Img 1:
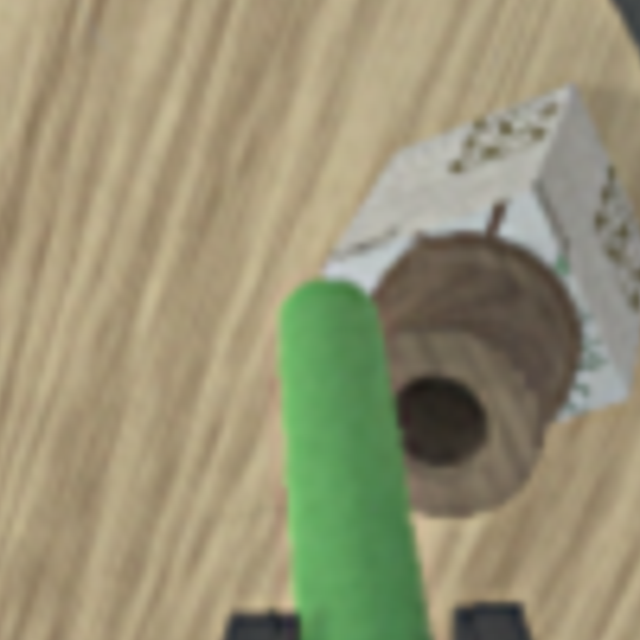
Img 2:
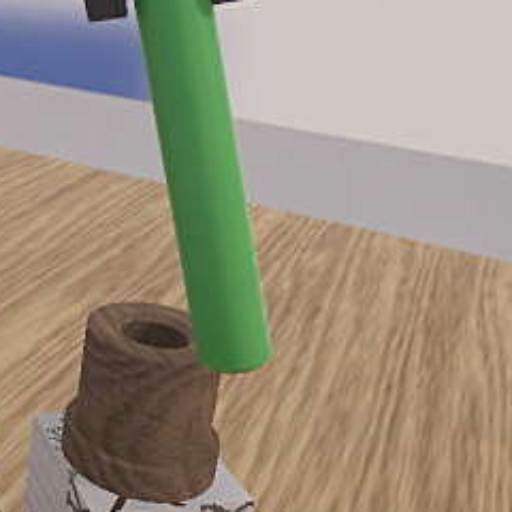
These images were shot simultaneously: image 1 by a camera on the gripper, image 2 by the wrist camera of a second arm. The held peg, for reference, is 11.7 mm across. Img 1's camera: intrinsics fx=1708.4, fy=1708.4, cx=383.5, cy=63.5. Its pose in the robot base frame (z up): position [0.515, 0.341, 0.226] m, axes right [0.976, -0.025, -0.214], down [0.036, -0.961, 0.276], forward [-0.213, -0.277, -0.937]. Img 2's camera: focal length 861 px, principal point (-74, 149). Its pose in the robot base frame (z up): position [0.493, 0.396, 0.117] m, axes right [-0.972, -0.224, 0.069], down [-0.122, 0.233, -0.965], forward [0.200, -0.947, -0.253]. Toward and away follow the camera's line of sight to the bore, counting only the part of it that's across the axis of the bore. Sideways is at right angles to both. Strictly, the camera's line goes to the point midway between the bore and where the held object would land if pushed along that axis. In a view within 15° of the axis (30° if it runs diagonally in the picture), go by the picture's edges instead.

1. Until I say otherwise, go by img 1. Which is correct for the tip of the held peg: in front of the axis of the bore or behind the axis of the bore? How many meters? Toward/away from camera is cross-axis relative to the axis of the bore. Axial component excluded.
In front, 0.008 m

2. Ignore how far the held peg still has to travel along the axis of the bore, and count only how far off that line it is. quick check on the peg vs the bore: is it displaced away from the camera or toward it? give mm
toward the camera, 8 mm

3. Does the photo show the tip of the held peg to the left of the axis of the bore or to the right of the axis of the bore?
Left

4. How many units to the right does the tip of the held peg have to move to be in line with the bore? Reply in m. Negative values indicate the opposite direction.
0.017

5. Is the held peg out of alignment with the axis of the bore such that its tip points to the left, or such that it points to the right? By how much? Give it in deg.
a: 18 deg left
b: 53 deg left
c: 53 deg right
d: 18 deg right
a

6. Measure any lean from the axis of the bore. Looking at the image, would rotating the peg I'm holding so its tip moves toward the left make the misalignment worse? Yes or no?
Yes
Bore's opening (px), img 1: (437, 426)
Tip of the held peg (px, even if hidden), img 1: (327, 317)
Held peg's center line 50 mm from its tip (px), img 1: (359, 594)
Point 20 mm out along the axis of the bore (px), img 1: (402, 515)
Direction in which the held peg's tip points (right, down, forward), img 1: [-0.09, -0.35, 0.93]
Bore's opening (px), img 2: (155, 329)
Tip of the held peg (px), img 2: (235, 362)
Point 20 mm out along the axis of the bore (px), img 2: (170, 227)
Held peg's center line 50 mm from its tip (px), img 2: (183, 63)
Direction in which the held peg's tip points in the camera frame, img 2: [0.20, 0.97, 0.10]
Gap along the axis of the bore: 0.003 m
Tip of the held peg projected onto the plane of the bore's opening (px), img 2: (232, 379)
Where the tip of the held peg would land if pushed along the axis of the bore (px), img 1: (333, 306)

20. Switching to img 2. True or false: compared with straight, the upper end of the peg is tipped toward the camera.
False
